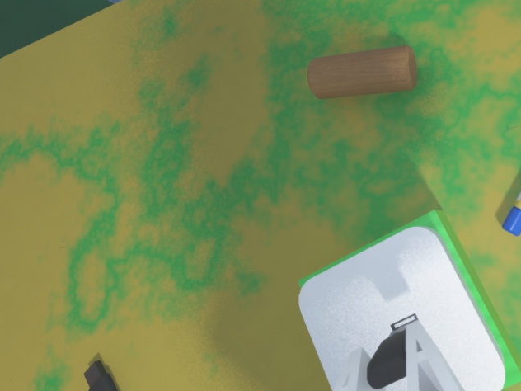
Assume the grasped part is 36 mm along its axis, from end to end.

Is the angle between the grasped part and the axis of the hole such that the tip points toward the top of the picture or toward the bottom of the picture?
Up
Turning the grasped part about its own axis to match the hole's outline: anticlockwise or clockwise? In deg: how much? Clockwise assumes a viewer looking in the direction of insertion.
Clockwise, 1°
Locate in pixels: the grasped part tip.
[406, 331]
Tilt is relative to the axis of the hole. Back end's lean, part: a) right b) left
a
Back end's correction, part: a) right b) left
b
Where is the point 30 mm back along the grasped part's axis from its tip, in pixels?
[391, 364]
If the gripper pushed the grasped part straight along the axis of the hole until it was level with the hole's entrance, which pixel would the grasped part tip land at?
[414, 321]
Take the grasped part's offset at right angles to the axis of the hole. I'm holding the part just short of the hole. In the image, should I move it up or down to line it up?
down
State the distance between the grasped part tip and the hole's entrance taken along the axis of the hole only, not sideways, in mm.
15.2 mm
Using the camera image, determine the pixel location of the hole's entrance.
[405, 324]
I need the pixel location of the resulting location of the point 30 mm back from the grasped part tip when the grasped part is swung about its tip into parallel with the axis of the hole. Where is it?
[386, 359]
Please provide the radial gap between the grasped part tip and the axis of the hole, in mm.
4.4 mm
